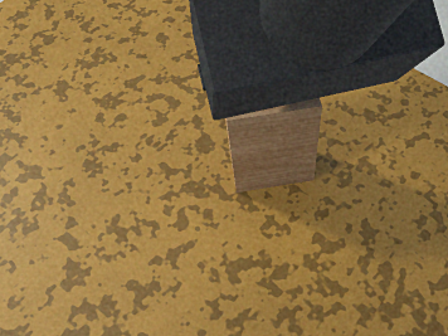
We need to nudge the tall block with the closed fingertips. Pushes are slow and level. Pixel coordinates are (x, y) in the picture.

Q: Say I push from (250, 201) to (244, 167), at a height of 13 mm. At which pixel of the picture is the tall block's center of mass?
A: (271, 136)

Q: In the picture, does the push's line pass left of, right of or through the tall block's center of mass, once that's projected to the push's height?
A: Left of it

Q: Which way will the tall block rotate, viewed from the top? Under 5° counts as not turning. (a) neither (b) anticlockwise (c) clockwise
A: c
